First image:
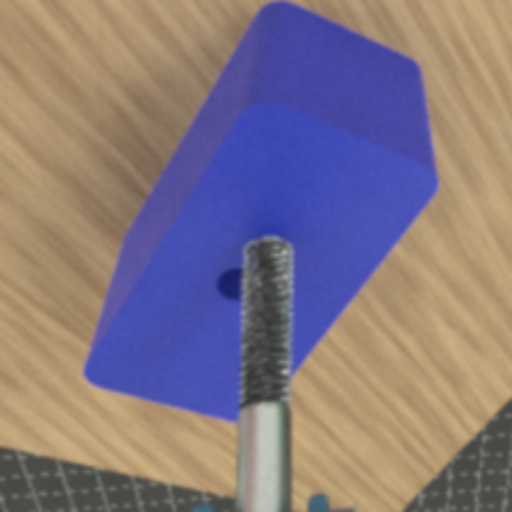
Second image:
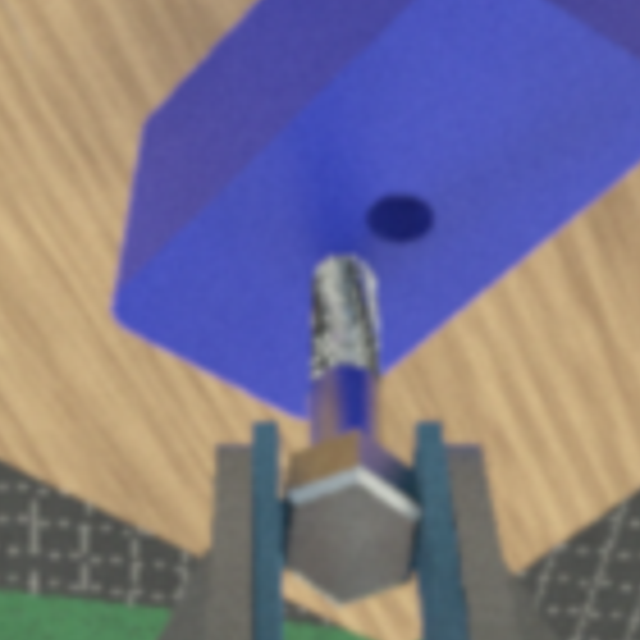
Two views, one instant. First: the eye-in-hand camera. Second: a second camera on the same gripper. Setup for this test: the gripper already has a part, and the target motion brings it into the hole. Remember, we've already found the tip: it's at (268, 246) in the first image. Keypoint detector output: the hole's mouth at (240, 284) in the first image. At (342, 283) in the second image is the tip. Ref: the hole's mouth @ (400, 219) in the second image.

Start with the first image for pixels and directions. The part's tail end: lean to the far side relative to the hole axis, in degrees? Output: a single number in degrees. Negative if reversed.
+21

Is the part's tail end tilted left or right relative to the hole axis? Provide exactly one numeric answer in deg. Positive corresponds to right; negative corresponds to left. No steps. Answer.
+5

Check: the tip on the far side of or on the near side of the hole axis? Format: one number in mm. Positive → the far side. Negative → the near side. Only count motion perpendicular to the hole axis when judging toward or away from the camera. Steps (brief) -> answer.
The first image: tip at (268, 246), hole at (240, 284)
The second image: tip at (342, 283), hole at (400, 219)
Let g be the gap along the axis, d the offset away from the first image's camera, and s the offset to the right in the first image
s ≈ 2.9 mm
In the first image it looks -4.8 mm out along the axis: 0.75 g + 0.66 d - 0.01 s = -4.8
In the second image it looks 5.7 mm out along the axis: 0.72 g - 0.66 d - 0.23 s = 5.7
Solving: g = 1.1 mm, d = -8.5 mm
Final answer: -8.5

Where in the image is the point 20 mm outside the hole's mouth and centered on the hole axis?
(221, 427)

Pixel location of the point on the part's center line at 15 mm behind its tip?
(266, 371)

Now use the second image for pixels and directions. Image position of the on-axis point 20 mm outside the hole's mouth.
(407, 407)

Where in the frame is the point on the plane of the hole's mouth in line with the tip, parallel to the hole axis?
(342, 274)

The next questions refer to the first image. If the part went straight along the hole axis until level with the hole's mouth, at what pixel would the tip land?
(269, 239)

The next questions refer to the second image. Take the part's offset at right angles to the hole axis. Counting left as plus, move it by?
-5.3 mm

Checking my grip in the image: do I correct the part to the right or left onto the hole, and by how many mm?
Right, 5.3 mm

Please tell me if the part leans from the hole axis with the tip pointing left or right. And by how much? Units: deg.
1 deg left
